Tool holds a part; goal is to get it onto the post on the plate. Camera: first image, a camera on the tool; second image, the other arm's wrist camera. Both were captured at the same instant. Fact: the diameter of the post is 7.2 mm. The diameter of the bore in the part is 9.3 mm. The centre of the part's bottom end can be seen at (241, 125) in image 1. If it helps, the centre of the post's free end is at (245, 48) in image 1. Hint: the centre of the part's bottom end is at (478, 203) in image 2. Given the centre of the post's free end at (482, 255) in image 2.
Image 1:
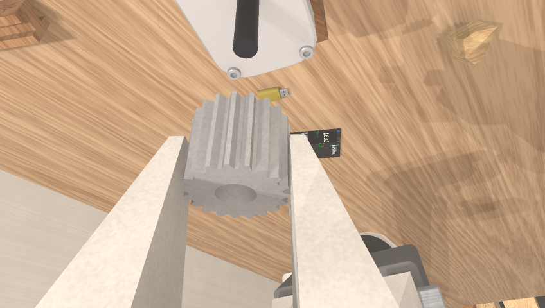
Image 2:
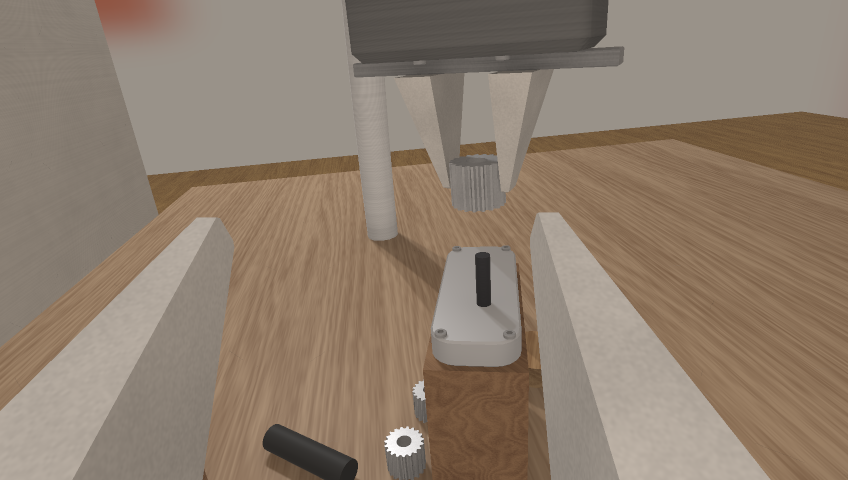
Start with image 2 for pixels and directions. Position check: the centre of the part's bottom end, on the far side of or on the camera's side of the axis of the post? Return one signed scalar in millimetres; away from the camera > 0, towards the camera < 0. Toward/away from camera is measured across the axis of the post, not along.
-2.4
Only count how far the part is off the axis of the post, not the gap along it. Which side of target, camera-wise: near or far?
Near.
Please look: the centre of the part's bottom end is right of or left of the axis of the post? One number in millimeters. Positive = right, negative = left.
-1.0
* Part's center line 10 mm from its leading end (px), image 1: (238, 158)
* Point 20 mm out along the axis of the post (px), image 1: (242, 99)
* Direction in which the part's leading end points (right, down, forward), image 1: [0.02, -0.82, 0.58]
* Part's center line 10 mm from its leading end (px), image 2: (477, 182)
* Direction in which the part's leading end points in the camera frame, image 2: [0.09, 0.92, 0.37]
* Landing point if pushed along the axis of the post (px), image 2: (480, 257)
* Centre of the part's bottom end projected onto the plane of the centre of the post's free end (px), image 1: (245, 55)
